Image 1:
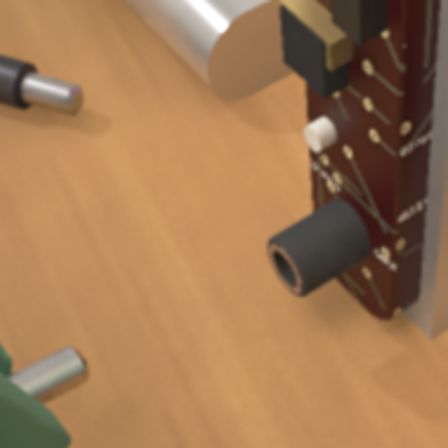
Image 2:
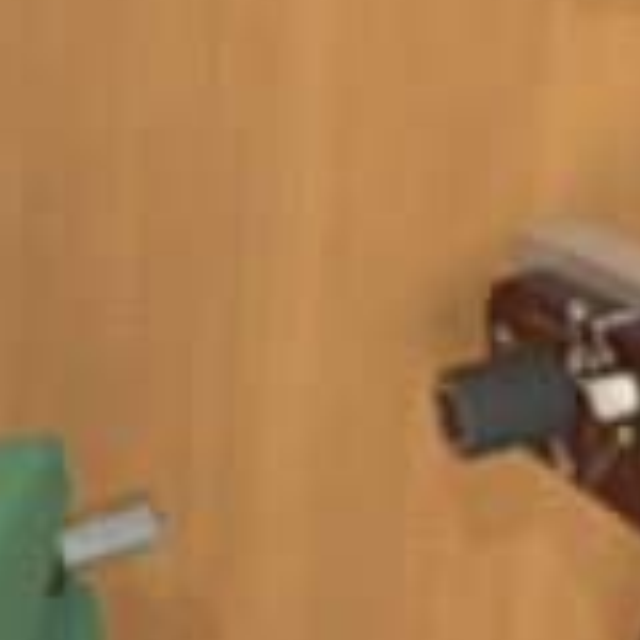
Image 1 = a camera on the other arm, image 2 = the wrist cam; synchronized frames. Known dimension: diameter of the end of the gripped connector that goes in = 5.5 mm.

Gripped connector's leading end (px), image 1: (82, 361)
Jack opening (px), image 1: (285, 268)
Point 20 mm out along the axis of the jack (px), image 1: (170, 337)
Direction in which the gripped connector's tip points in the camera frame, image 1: [0.81, -0.48, 0.34]
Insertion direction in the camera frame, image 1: [0.81, -0.54, 0.24]
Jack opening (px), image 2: (450, 416)
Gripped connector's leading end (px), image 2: (156, 515)
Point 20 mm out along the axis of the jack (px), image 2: (269, 464)
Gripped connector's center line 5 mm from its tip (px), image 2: (107, 531)
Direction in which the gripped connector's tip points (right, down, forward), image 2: [0.89, -0.27, 0.37]
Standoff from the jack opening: 33.2 mm
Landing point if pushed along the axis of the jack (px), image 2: (473, 431)
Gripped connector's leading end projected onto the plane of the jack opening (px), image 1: (281, 242)
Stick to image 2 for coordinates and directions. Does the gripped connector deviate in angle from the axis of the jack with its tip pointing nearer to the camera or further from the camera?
Further
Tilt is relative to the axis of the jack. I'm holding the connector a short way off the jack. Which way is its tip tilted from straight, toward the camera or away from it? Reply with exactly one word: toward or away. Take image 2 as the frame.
away
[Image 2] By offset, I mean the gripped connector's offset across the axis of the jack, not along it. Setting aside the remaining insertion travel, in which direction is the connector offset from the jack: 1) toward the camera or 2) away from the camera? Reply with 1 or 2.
1
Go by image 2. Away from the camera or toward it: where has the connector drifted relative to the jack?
Toward it
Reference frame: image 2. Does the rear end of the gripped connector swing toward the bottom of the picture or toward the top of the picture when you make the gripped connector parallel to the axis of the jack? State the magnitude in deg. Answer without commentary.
Up, 3 degrees
